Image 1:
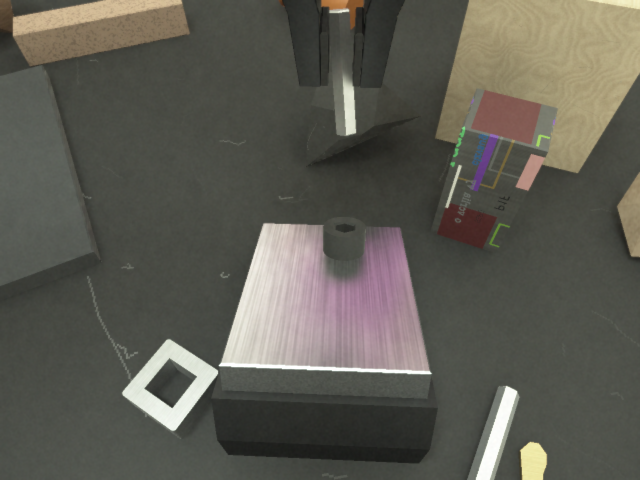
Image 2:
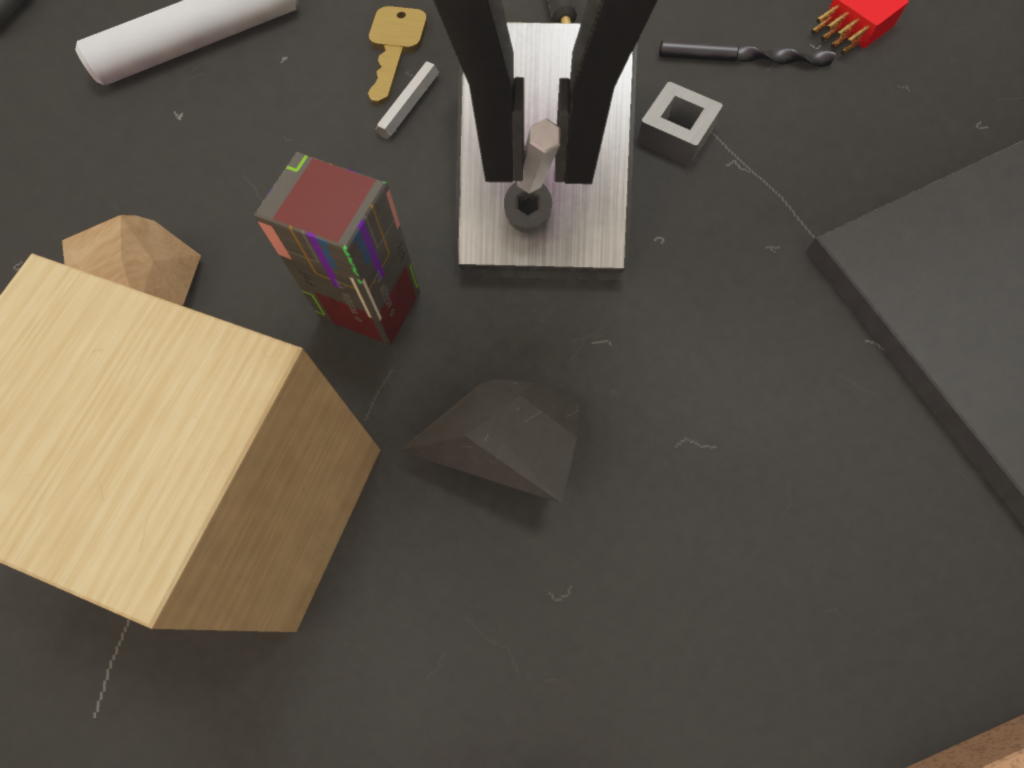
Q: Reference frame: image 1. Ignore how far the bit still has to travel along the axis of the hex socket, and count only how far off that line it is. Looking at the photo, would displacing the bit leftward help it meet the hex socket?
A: No

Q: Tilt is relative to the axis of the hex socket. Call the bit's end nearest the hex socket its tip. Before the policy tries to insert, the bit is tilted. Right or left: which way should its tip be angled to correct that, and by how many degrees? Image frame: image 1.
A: Left, 6 degrees

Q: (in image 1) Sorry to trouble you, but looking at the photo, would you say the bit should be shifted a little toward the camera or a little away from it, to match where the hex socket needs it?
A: toward

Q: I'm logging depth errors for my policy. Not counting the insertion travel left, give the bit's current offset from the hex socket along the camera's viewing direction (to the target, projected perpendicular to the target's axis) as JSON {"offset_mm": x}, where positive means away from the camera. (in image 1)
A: {"offset_mm": 1.6}

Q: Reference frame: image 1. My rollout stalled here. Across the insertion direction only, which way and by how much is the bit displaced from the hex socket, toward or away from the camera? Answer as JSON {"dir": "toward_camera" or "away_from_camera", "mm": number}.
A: {"dir": "away_from_camera", "mm": 1.6}
